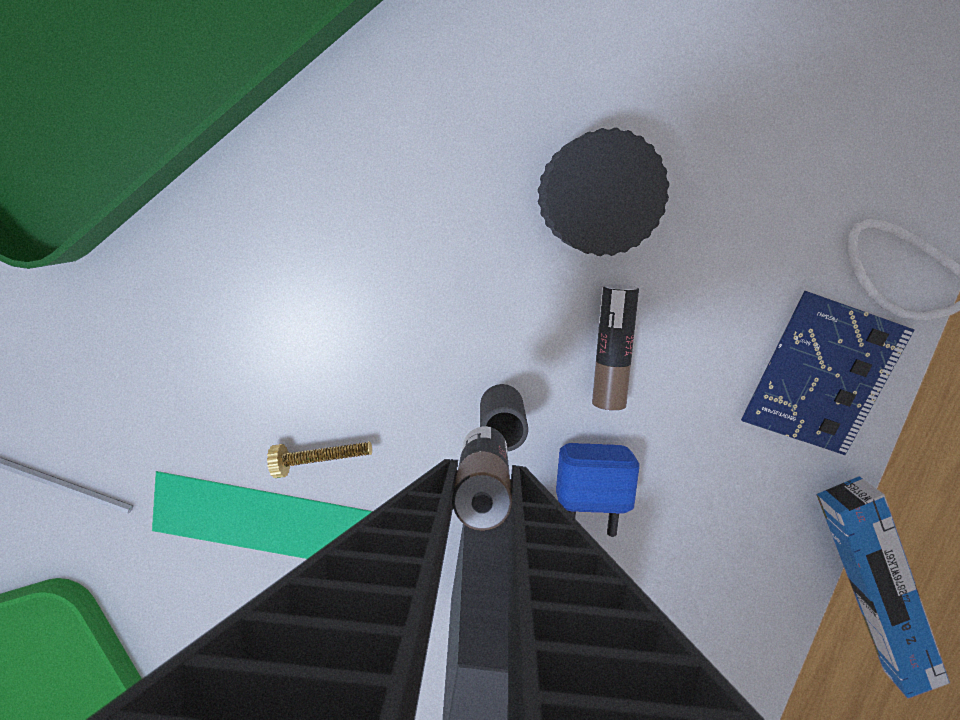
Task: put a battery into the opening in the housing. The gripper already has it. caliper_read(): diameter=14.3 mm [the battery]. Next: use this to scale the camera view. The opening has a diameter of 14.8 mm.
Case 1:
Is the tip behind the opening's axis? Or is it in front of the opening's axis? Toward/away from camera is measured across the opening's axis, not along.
In front
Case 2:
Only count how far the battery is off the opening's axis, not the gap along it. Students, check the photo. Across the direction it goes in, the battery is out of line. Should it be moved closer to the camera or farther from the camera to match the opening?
Farther
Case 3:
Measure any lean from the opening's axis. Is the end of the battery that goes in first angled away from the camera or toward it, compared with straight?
away
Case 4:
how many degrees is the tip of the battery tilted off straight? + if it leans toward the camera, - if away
-10°
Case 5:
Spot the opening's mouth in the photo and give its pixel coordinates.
(504, 430)
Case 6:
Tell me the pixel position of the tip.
(484, 448)
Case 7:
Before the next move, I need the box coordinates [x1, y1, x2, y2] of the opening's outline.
[485, 412, 523, 447]
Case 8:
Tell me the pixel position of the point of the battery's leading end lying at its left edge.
(462, 449)
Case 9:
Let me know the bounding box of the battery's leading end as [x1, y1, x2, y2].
[462, 426, 506, 469]
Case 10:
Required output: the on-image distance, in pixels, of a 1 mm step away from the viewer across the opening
2.4
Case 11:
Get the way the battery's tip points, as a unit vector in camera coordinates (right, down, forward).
[0.02, -0.10, 0.99]
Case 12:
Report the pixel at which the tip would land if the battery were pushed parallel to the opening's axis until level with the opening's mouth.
(483, 408)
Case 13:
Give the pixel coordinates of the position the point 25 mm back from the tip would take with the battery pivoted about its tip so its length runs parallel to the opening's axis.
(485, 485)
